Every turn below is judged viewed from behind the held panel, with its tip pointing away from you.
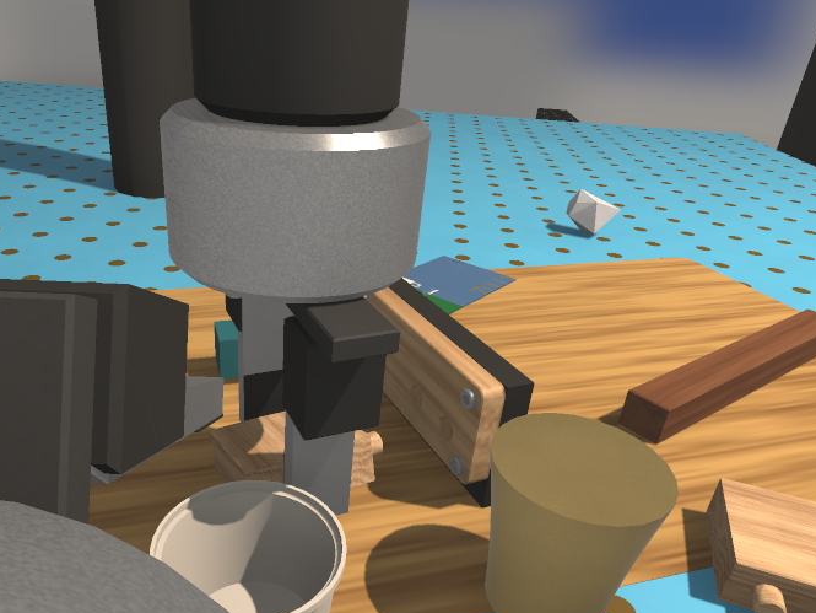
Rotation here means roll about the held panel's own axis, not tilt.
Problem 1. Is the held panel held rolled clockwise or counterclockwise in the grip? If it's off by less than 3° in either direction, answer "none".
Counterclockwise
